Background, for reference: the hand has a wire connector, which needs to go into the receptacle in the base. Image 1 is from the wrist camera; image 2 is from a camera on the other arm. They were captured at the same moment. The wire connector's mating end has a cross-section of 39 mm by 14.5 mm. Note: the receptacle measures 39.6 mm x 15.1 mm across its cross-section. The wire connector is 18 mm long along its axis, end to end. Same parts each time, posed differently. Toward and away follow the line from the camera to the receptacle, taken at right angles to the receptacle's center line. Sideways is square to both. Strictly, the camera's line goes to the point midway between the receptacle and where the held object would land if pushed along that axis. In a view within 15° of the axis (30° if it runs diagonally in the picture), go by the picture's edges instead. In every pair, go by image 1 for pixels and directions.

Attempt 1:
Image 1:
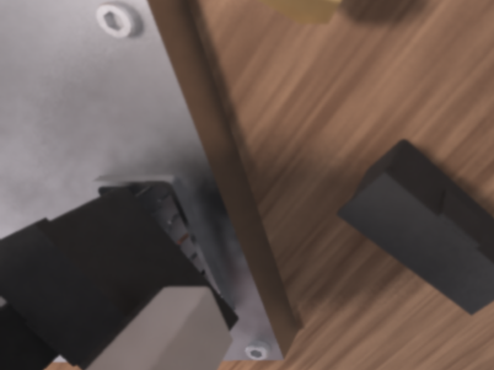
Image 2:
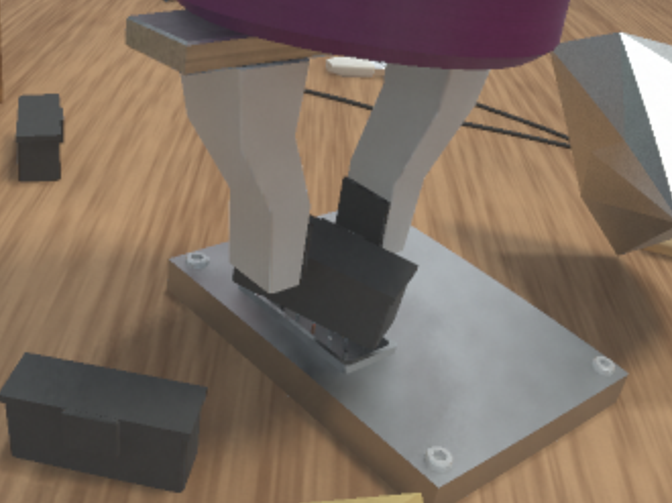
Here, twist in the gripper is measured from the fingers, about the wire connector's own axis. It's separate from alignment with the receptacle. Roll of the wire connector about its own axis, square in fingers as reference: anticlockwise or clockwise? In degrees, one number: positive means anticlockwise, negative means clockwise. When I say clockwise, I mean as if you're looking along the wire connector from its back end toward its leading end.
25
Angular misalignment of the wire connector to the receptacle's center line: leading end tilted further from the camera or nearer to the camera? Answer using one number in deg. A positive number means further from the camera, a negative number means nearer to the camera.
8
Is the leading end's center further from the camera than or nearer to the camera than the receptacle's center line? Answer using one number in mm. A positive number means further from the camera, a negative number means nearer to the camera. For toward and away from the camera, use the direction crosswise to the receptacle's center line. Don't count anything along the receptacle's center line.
-2.5
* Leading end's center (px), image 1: [160, 268]
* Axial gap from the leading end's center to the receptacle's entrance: 4.7 mm

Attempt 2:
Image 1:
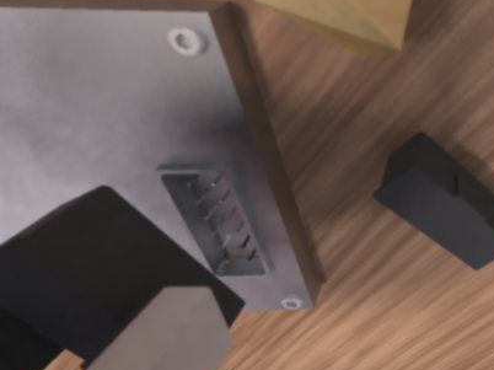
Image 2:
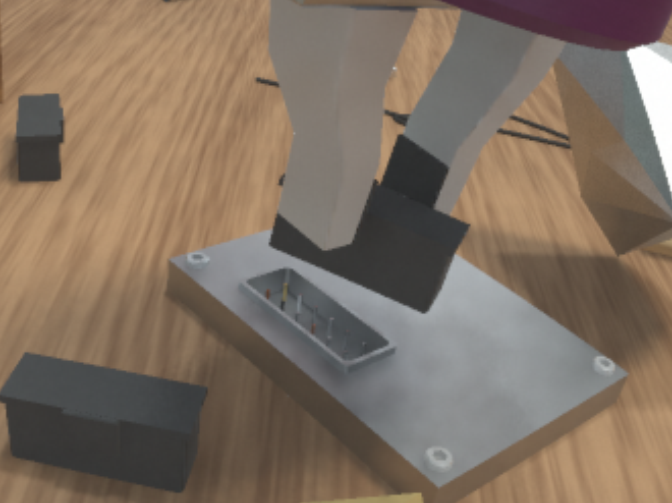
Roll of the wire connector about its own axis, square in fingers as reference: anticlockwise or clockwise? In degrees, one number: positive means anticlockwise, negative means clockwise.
25
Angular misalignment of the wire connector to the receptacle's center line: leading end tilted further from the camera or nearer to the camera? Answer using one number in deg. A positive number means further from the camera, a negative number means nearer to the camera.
0
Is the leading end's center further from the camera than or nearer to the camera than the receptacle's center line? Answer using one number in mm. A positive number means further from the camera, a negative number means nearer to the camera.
-9.1
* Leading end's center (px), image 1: [161, 259]
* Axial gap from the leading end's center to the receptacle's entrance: 19.3 mm

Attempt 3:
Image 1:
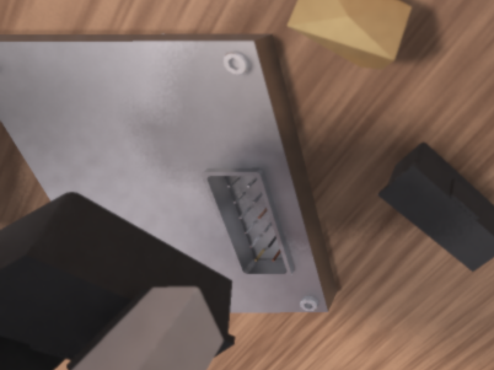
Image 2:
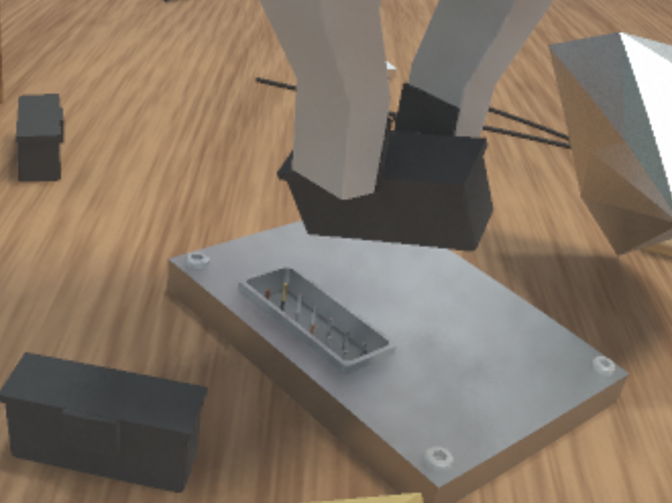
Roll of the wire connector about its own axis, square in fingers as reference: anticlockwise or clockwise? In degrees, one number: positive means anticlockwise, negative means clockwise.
22
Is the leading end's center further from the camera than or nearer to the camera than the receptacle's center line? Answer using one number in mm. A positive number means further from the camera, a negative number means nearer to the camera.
-14.0
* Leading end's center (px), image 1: [134, 260]
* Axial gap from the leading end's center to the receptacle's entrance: 35.8 mm

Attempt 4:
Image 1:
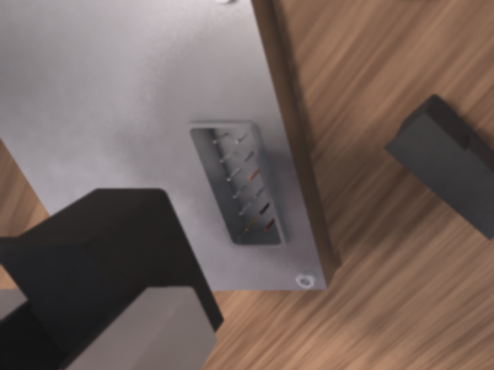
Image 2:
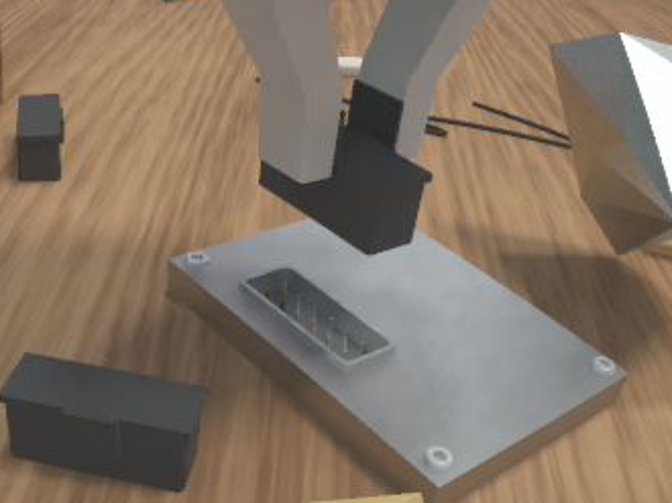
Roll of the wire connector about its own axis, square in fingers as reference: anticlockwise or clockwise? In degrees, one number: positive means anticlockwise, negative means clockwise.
0
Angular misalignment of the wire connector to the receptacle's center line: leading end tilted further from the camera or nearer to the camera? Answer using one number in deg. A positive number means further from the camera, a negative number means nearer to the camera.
0
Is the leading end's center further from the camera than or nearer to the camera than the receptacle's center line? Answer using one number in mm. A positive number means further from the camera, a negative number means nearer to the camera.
0.0
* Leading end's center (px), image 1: [166, 261]
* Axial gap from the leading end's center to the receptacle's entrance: 28.0 mm
